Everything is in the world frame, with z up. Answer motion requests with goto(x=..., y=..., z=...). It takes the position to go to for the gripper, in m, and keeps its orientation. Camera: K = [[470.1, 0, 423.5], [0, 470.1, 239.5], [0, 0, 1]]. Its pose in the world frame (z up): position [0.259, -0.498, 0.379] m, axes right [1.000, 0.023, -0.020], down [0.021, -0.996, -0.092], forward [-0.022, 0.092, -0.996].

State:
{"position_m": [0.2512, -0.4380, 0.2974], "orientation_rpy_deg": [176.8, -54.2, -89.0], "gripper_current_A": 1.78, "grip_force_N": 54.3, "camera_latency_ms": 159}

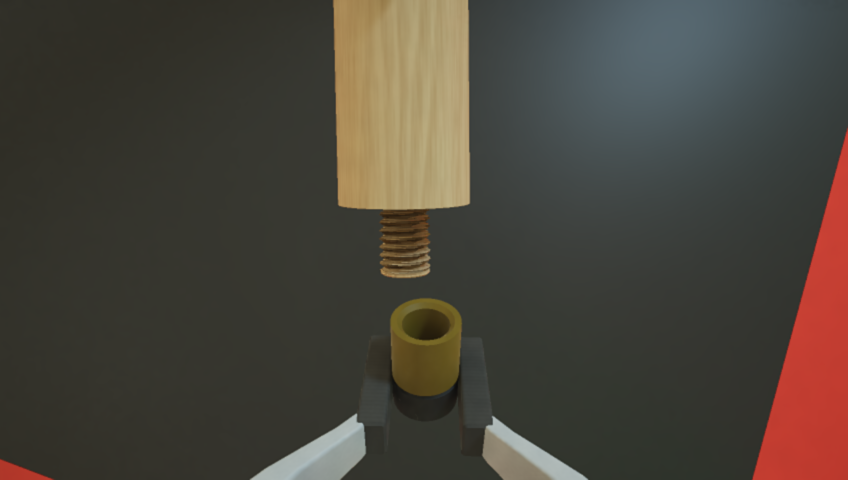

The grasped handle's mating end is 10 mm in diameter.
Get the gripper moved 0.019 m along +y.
goto(x=0.2512, y=-0.4190, z=0.2974)

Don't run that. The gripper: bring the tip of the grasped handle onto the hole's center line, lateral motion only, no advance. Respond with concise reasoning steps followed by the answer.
Now at [0.2512, -0.4380, 0.2974]
Move by [0.0042, 0.0008, -0.0012]
x: 0.2512 + 0.0042 = 0.2554
y: -0.4380 + 0.0008 = -0.4372
z: 0.2974 - 0.0012 = 0.2962
Answer: goto(x=0.2554, y=-0.4372, z=0.2962)

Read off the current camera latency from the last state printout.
159 ms
